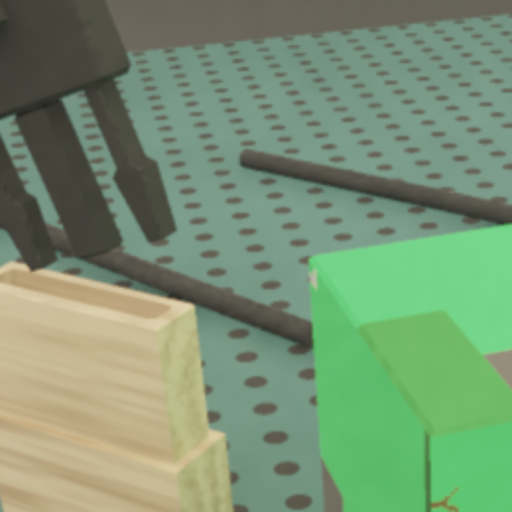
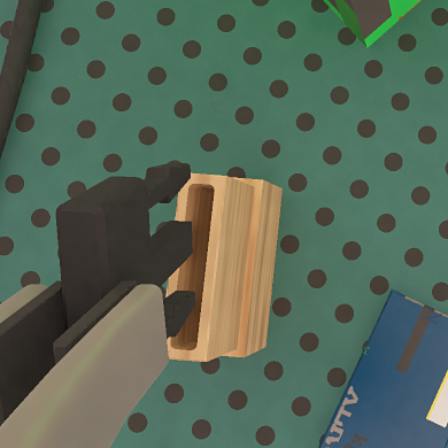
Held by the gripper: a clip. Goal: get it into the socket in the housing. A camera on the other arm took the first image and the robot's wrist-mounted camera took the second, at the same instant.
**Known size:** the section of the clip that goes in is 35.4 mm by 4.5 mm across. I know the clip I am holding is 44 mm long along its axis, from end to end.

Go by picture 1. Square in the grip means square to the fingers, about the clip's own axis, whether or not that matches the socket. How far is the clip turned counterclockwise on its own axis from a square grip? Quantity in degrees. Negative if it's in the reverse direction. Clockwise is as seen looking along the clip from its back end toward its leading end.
-3

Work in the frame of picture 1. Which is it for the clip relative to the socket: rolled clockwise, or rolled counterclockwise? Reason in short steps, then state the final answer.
Across its leading end, its midline runs from (92, 257) to (109, 247)
Matched to the socket, that would run from (92, 257) to (110, 246)
So it's rolled about 2° counterclockwise
=> Counterclockwise

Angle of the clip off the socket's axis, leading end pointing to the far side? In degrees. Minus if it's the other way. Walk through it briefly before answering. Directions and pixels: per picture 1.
If it were straight, the clip would be seen about 67° from end-on
It's seen about 82° from end-on
Its back end leans 82 - 67 = 15° to the far side, so its leading end points to the near side
=> -15

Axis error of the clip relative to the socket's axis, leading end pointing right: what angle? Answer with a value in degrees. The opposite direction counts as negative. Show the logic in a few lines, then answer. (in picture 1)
Leading end at (101, 252)
30 mm back along its center line: (24, 78)
If it were straight, that would be at (74, 73)
The difference has a component of 50.2 px left
At about 6.48 px/mm, that's 50.2 / 6.48 = 7.7 mm
Its back end leans asin(7.7 / 30) = 15° that way, so its leading end points right
=> 15

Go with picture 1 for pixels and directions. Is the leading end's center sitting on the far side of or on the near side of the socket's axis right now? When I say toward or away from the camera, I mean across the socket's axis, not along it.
Near side

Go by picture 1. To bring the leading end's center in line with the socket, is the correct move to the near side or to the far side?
Far side
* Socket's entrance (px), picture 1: (79, 293)
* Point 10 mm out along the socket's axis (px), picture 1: (70, 239)
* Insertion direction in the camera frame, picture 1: [0.04, 0.85, 0.53]
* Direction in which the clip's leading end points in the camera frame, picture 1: [0.34, 0.88, 0.34]
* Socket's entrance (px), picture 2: (192, 265)
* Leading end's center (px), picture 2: (182, 236)
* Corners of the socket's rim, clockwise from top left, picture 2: (189, 182), (215, 185), (196, 350), (169, 348)
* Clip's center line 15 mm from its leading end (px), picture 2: (155, 260)
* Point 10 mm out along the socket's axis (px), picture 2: (177, 266)
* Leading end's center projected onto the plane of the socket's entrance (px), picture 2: (195, 237)
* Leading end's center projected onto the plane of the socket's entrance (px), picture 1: (108, 299)
